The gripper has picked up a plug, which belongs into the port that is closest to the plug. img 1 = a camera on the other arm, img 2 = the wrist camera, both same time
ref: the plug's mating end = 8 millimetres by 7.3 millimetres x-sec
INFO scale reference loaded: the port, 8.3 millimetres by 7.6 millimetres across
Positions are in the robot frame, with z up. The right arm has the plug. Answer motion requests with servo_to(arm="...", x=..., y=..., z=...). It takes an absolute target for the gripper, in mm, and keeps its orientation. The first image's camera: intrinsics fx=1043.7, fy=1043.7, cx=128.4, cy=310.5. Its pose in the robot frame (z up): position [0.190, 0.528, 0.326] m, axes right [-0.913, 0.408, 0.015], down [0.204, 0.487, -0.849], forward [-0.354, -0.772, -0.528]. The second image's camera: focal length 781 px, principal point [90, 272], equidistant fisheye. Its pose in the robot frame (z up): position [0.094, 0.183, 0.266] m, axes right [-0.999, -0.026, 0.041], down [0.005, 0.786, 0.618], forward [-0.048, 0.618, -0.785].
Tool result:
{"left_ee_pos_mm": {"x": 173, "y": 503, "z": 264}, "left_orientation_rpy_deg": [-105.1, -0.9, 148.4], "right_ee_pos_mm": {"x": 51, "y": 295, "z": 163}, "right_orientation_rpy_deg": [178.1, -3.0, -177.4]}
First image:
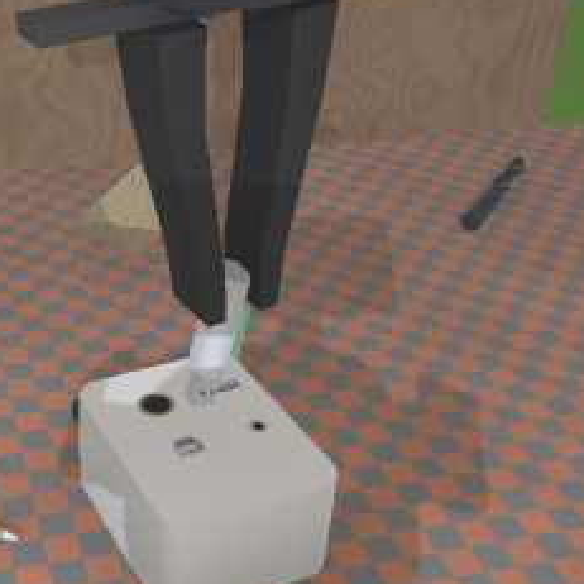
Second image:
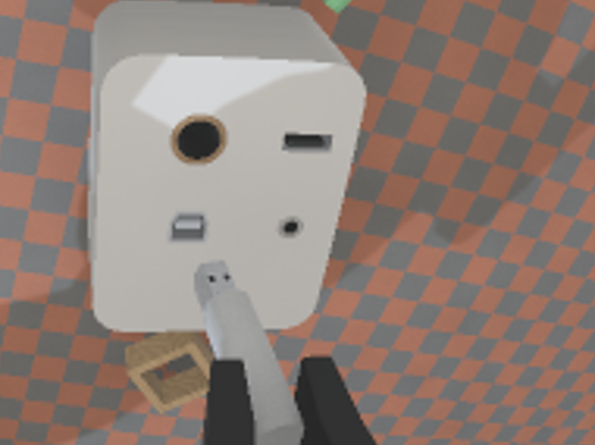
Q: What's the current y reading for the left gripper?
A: 503 mm

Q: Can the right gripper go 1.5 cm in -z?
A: servo_to(arm="right", x=51, y=295, z=148)

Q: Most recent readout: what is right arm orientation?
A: [178.1, -3.0, -177.4]
